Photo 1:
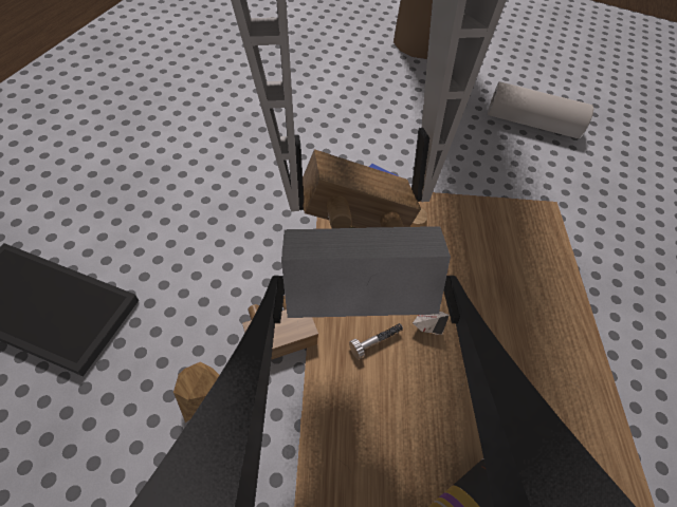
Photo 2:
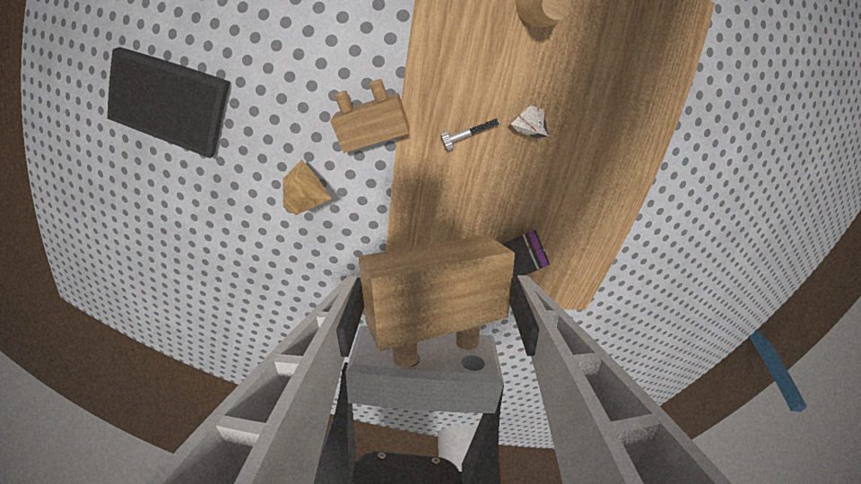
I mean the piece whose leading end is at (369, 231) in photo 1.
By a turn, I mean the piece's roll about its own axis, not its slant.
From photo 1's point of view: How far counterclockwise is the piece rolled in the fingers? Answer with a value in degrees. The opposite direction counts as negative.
-23

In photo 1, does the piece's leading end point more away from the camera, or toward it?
toward

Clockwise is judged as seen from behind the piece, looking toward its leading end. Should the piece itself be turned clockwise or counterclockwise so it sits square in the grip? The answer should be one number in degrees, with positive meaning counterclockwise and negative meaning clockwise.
-23

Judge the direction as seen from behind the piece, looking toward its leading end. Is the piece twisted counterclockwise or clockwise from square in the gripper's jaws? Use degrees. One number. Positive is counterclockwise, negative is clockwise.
23

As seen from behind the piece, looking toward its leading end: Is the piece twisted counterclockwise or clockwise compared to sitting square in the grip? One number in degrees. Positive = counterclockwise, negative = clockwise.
23
